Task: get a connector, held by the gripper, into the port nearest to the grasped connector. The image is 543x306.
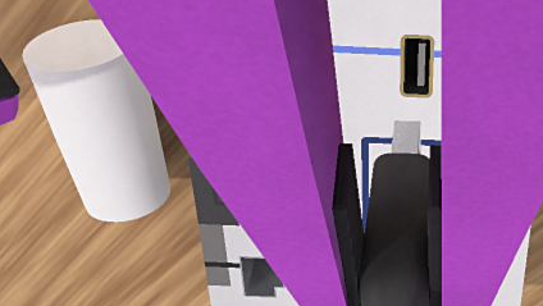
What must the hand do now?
Move the connector 1.5 mm farther from the camera. Then slide it straight in.
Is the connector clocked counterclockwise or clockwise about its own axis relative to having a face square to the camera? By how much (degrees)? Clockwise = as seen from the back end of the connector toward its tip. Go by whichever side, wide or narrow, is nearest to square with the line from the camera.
Counterclockwise, 5°
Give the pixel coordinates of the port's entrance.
(416, 66)
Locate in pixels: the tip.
(408, 148)
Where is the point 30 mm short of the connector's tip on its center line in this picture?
(398, 268)
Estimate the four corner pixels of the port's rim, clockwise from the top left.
(404, 37), (430, 39), (428, 94), (403, 93)
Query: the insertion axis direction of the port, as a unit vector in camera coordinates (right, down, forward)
[0.01, -0.62, 0.78]
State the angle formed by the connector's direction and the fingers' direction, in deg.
74°
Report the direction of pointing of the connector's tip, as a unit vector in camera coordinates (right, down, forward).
[0.01, -0.65, 0.76]
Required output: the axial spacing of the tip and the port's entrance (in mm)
31.5 mm
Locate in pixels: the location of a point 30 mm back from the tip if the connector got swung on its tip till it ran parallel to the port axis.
(398, 263)
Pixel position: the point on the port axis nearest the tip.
(409, 156)
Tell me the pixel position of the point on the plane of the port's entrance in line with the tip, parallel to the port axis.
(415, 60)
